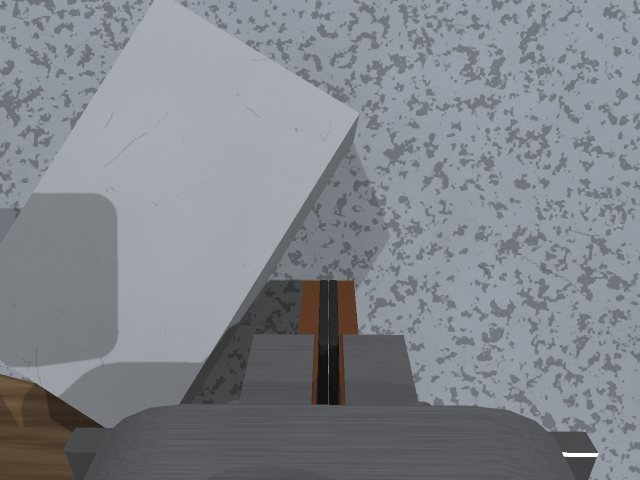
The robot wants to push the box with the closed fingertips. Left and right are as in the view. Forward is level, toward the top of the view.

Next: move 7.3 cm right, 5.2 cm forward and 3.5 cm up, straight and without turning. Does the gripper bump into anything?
No

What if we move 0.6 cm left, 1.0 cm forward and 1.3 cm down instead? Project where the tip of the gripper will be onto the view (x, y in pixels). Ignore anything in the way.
(310, 276)

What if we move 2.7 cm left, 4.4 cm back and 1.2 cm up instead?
(233, 471)

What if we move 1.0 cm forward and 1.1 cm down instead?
(328, 278)

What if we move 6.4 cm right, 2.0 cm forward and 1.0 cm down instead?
(523, 245)

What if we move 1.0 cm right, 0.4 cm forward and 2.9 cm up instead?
(367, 307)

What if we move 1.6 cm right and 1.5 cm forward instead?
(381, 261)
